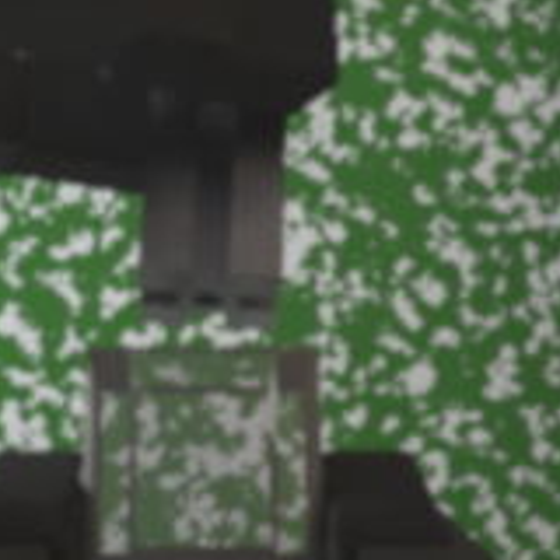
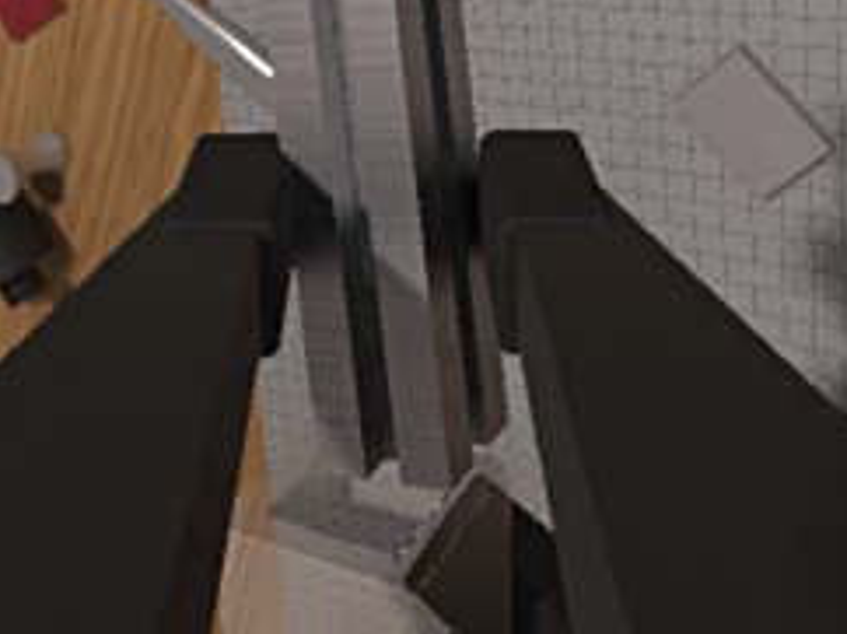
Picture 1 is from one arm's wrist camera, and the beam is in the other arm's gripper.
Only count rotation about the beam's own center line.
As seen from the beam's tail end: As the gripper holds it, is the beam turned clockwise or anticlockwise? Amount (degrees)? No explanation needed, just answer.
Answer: clockwise, 28°
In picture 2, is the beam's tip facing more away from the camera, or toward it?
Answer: away
